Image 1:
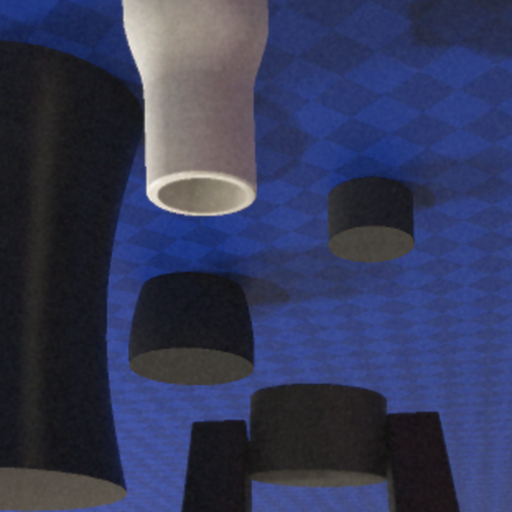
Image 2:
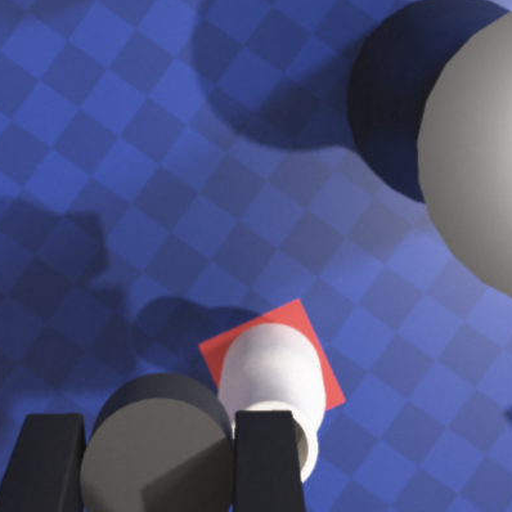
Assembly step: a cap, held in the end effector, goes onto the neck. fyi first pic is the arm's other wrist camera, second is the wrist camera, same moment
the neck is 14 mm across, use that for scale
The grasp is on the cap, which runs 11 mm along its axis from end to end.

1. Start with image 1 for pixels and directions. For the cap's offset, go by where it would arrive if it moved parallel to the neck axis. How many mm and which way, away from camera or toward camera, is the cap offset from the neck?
8.7 mm away from the camera.
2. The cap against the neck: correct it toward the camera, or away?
toward the camera
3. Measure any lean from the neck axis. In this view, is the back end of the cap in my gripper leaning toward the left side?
Yes
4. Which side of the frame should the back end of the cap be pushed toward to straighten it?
Right
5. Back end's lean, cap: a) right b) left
b
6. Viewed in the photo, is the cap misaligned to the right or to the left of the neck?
Right
